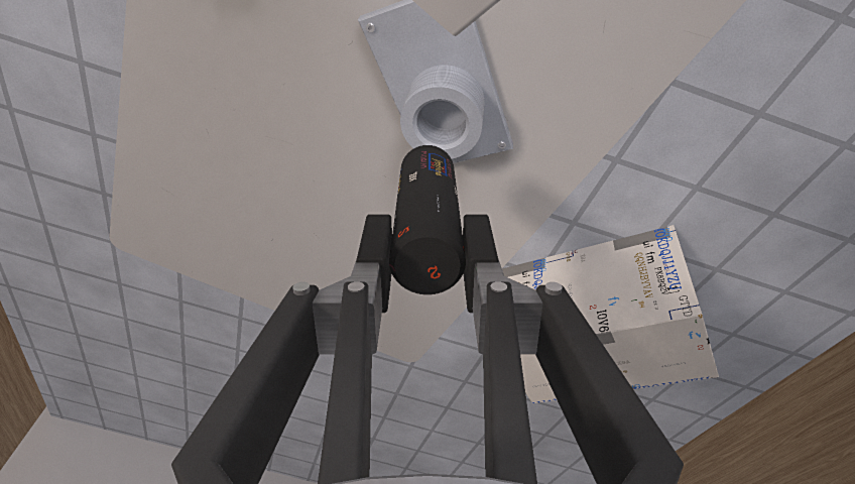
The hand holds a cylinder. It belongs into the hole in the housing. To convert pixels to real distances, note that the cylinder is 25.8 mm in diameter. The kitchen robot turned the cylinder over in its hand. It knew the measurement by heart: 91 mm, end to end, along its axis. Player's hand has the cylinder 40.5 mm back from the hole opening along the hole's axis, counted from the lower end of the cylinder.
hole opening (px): [440, 125]
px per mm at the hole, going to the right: 1.9
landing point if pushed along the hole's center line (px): [437, 126]
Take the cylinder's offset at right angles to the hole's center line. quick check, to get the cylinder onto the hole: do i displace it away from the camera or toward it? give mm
toward the camera, 1 mm
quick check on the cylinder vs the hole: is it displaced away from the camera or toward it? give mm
away from the camera, 1 mm
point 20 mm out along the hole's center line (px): [436, 145]
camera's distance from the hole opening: 29.2 cm
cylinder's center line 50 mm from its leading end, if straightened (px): [412, 238]
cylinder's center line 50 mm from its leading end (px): [427, 213]
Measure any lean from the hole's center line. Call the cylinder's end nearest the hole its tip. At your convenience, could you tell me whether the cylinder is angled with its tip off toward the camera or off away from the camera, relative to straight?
Away
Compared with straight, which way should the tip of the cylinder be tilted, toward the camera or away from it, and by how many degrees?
Toward the camera, 16°
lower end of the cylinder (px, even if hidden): [427, 169]
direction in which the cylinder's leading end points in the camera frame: [0.00, -0.47, 0.88]
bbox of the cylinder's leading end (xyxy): [405, 147, 449, 190]
